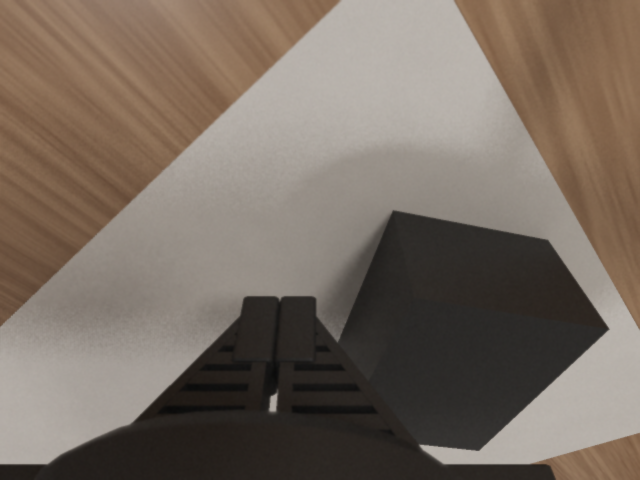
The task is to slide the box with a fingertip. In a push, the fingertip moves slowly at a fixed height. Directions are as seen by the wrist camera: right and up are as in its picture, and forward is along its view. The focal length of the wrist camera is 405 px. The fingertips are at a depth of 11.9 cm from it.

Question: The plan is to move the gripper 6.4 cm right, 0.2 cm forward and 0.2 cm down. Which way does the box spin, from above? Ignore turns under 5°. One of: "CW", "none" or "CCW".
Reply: CW

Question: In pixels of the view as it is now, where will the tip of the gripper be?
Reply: [497, 320]
